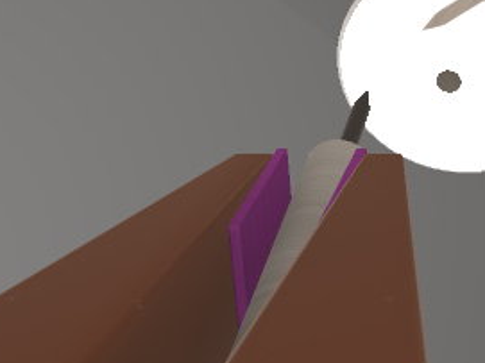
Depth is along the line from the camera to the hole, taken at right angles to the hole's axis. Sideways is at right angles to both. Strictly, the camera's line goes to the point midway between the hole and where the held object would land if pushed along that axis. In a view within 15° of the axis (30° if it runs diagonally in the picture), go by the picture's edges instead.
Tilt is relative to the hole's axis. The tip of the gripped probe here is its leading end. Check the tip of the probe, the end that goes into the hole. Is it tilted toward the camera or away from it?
Toward the camera
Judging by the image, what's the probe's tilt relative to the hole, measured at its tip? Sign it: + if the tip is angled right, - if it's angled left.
-3°
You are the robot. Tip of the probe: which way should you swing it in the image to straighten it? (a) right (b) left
a
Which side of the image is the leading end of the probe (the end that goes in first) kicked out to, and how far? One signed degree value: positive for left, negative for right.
3°
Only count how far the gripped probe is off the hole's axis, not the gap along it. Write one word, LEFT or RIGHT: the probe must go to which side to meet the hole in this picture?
RIGHT
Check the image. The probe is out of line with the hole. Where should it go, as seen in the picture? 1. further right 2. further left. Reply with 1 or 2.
1
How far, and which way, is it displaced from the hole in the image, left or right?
9.9 mm left
